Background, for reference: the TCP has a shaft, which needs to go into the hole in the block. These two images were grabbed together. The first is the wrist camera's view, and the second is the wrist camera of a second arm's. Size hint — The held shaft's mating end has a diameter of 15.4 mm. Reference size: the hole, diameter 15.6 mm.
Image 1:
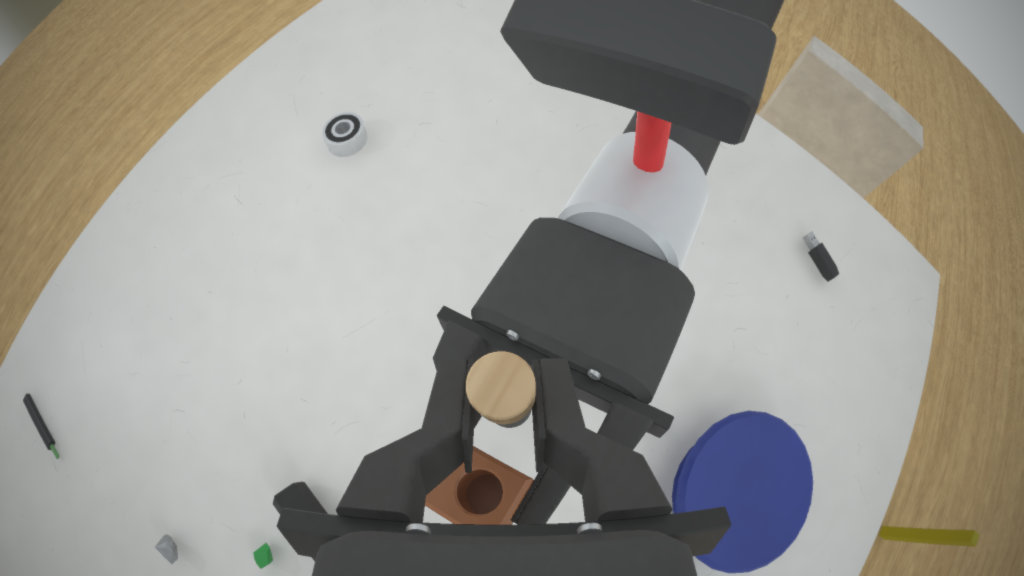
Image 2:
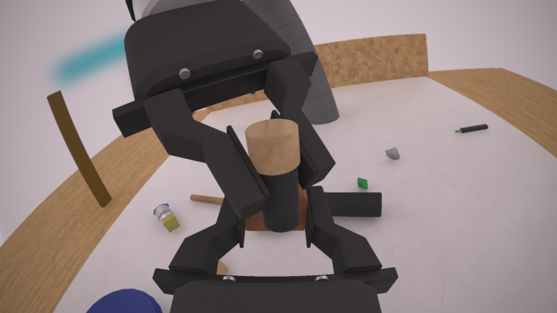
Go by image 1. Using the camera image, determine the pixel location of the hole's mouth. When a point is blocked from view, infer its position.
(479, 491)

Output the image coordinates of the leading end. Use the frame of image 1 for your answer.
(509, 406)

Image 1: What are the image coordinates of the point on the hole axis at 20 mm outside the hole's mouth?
(468, 486)

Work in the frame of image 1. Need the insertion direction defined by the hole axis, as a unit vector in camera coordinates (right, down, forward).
[0.10, 0.49, 0.87]

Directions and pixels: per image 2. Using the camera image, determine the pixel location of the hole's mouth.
(269, 182)

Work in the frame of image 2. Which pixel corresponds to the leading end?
(282, 222)

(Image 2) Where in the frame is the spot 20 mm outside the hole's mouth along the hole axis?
(269, 148)

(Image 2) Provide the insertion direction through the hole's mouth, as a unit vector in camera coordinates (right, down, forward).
[0.00, 0.85, 0.53]

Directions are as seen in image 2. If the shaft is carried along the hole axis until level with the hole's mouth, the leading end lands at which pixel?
(282, 226)

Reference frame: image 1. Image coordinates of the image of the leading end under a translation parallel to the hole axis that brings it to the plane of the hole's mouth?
(510, 407)

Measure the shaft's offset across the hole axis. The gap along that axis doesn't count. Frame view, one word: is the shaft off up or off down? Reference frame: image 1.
up

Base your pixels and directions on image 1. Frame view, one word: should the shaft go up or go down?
down

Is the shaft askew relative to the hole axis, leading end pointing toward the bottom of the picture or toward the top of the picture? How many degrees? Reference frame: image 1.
7° up

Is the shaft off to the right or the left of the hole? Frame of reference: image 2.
It's off to the right.

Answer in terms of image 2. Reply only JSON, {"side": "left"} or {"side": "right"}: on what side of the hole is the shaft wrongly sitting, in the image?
{"side": "right"}

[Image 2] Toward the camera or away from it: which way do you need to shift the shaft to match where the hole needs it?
Away

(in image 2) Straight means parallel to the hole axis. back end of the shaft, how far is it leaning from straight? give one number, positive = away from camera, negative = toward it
+5°

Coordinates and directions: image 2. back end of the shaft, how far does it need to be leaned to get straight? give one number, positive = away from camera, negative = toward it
-5°
